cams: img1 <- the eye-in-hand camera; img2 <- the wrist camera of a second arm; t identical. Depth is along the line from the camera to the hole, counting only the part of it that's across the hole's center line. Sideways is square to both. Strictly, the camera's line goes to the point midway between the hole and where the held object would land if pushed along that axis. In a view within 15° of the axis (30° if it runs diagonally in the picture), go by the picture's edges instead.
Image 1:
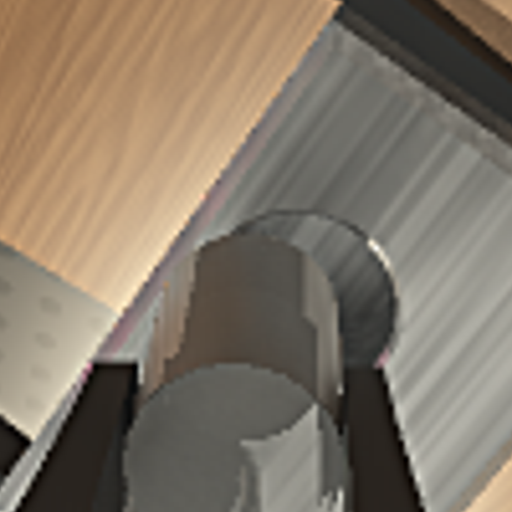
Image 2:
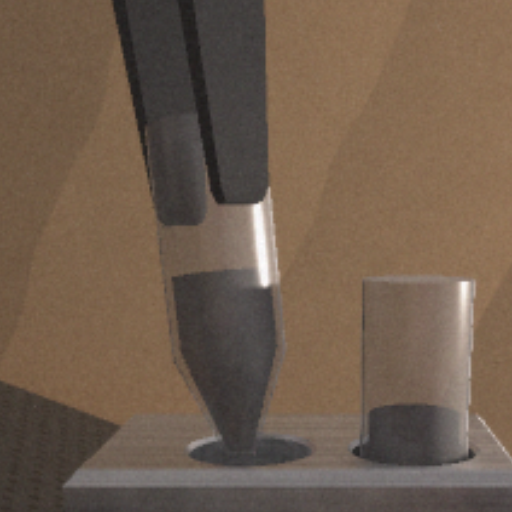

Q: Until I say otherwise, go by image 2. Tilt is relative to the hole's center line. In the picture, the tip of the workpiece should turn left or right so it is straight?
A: left
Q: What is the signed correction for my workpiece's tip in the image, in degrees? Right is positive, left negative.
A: -5°
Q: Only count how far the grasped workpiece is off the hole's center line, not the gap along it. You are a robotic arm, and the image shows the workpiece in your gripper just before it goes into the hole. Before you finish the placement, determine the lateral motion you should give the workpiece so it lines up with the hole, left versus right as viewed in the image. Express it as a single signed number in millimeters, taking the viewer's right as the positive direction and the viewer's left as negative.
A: +1.5 mm
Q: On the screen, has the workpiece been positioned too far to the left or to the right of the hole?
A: It has been positioned too far to the left.
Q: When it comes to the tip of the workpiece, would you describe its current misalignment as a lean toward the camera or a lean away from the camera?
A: Toward
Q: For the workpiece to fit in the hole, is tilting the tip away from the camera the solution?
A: Yes
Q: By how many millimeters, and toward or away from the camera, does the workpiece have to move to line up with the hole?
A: 6.1 mm away from the camera.
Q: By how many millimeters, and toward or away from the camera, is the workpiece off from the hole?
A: 6.1 mm toward the camera.
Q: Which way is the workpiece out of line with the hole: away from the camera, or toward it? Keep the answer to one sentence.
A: It is out of line toward the camera.
